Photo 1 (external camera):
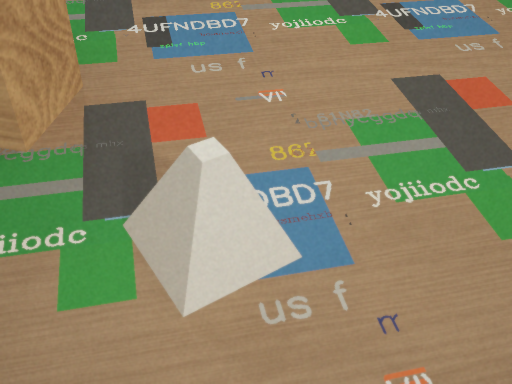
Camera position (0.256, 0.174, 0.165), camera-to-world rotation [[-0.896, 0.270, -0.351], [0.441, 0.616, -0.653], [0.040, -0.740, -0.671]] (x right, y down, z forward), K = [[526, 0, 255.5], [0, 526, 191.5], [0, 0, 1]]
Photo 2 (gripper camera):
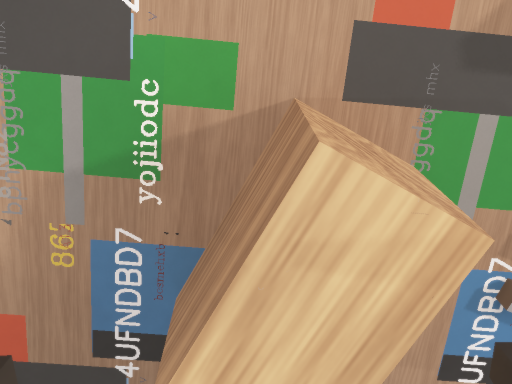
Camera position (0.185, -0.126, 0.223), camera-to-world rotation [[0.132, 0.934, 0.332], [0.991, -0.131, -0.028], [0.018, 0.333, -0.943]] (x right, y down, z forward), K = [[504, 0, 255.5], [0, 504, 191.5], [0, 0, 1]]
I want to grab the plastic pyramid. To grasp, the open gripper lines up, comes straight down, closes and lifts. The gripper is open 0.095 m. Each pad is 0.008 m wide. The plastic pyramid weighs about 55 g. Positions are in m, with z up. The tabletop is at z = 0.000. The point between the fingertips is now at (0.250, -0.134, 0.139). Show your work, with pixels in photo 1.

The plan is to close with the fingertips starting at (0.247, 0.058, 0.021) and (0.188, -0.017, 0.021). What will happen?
Open fingertips: (109, 289) and (192, 128)
Their height above the table: 0.021 m
Way in: clear.
The fingers overlap it by 0.012 m from their tips.
They meet a corner or a slope.
That's too steep for friction to hold.
Answer: It slips out as the fingers close.
